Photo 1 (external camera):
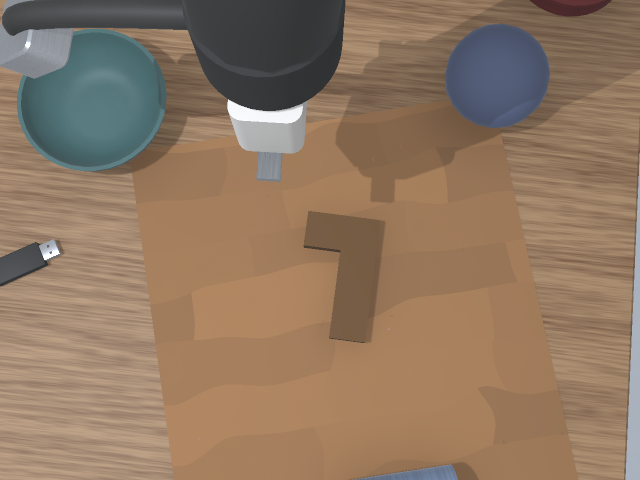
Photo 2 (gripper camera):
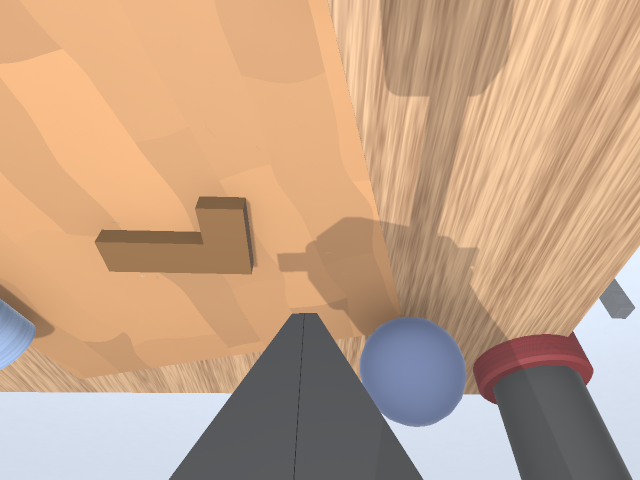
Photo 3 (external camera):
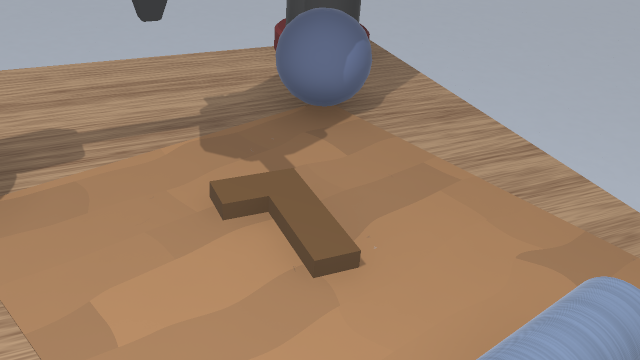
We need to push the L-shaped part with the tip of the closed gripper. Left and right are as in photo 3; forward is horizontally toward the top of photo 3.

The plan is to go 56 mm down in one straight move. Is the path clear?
Yes
